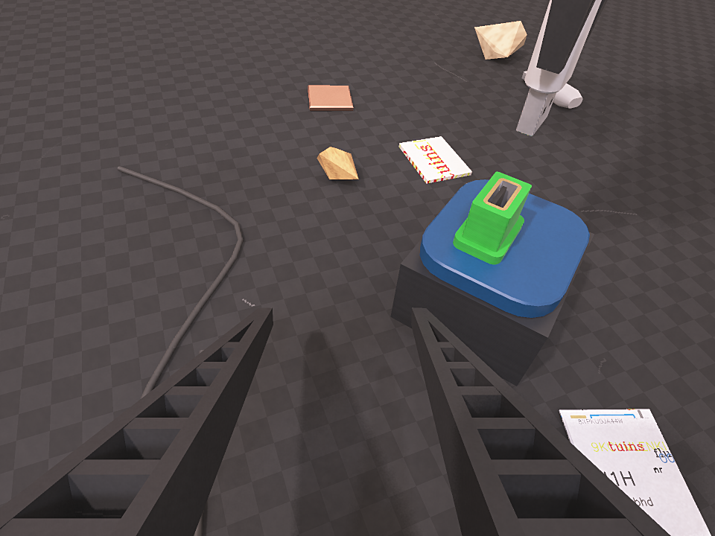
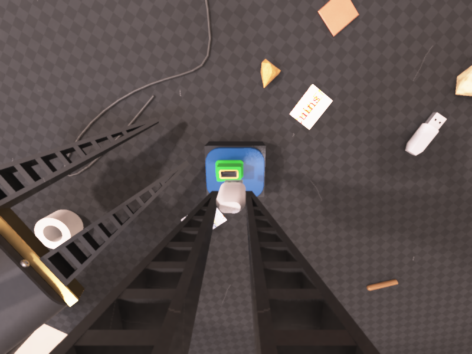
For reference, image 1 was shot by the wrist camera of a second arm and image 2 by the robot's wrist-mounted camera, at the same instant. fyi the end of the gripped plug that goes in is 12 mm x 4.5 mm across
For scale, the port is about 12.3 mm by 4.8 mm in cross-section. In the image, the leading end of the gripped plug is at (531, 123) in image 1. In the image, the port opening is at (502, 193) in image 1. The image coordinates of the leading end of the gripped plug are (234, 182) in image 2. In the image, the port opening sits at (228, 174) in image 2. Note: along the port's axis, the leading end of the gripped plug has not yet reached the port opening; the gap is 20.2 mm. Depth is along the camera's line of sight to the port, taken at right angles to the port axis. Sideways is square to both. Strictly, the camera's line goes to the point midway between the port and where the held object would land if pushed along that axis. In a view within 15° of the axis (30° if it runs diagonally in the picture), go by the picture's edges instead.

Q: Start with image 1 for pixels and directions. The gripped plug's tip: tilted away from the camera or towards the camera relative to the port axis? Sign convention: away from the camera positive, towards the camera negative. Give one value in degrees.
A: 2
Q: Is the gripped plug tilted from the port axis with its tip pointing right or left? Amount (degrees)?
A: Right, 1°
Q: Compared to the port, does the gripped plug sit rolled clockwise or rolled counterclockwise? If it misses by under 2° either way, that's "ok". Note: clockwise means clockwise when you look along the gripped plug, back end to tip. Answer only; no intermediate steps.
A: ok
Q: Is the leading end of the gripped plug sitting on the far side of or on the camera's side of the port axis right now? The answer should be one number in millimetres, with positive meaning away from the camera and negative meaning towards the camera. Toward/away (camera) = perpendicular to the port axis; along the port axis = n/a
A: 4
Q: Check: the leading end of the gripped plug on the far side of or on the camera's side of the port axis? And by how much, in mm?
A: Far side, 4 mm
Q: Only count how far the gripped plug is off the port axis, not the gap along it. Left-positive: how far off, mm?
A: -1 mm
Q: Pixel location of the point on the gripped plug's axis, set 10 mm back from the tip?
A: (544, 87)
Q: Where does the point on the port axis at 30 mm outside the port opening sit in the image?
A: (539, 94)
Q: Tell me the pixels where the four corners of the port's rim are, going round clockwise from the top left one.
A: (502, 180), (518, 186), (502, 208), (486, 201)
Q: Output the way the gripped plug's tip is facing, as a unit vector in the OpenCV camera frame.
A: [-0.04, 0.66, 0.75]
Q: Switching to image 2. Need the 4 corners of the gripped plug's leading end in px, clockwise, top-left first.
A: (225, 179), (242, 179), (242, 185), (225, 185)
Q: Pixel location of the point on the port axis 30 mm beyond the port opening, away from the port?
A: (226, 187)
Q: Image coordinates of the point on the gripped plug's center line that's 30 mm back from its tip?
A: (231, 200)
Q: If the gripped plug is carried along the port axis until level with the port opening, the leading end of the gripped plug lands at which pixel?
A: (234, 174)
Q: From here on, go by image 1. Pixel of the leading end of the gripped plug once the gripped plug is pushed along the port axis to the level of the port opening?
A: (508, 186)
